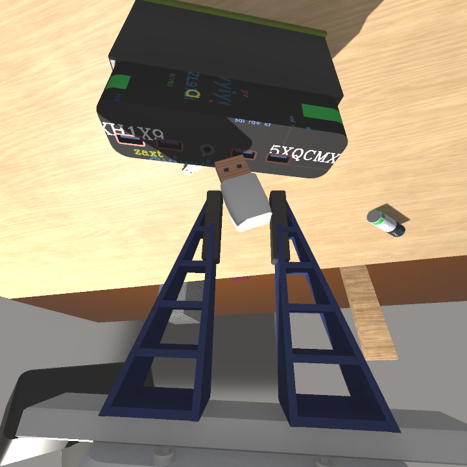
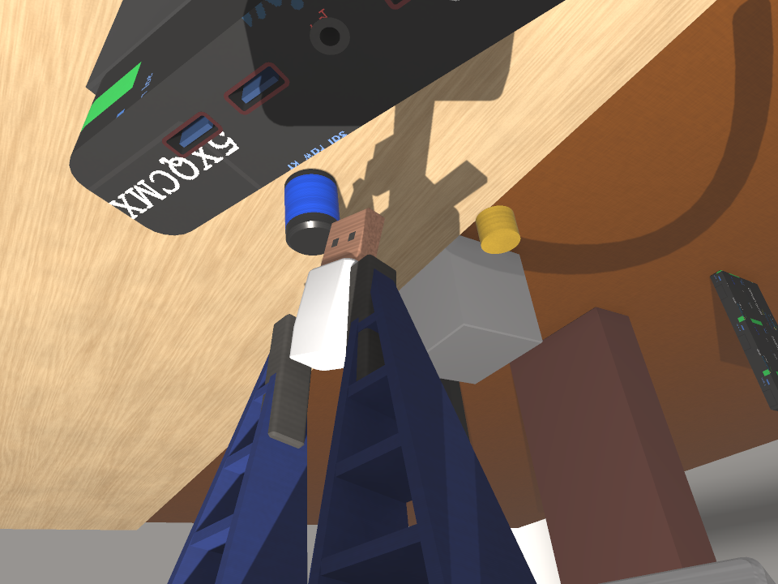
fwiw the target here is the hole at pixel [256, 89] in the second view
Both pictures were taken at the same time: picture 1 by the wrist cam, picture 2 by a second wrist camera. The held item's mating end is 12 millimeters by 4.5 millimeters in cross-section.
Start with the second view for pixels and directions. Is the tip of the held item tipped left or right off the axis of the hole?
Right

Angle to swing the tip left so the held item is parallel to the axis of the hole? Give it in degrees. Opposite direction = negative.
11

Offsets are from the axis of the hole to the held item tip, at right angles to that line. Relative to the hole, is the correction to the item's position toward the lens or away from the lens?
Toward the lens

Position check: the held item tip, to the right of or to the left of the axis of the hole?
Right

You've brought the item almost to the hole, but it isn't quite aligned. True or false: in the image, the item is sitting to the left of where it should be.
False

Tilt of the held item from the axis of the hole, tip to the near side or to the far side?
Near side

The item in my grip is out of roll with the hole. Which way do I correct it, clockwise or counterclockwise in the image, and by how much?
Clockwise, by 11°.

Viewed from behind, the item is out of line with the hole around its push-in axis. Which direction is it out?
Counterclockwise

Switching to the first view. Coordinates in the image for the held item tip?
(228, 161)

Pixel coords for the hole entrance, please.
(243, 154)

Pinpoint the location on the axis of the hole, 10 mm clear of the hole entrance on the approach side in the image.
(243, 168)

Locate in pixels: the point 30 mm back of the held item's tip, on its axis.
(254, 222)

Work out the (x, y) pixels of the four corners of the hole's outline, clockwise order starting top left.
(233, 149), (255, 152), (253, 158), (231, 156)

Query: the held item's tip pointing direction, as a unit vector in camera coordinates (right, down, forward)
[-0.31, -0.85, 0.43]

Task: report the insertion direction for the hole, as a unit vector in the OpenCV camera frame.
[0.02, -0.90, 0.44]

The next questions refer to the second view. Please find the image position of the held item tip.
(358, 220)

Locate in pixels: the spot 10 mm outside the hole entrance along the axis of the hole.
(252, 118)

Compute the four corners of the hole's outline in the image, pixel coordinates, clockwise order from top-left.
(227, 96), (269, 65), (286, 82), (244, 111)

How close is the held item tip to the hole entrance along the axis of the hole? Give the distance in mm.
27.9 mm

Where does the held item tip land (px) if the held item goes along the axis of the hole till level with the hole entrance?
(356, 131)

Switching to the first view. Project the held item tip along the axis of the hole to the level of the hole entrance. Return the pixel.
(230, 116)
